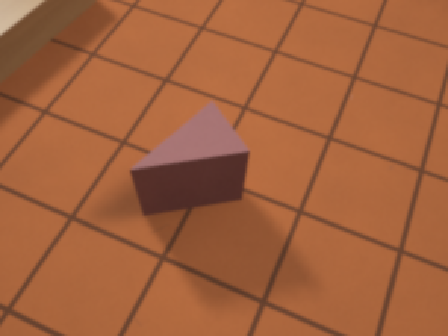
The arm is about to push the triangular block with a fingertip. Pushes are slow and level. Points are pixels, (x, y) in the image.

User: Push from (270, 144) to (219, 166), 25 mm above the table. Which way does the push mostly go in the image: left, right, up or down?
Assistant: left

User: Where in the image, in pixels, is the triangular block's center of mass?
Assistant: (198, 166)

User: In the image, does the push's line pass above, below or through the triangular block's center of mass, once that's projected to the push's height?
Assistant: Below it

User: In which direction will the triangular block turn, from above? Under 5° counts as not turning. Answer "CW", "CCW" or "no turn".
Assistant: CW
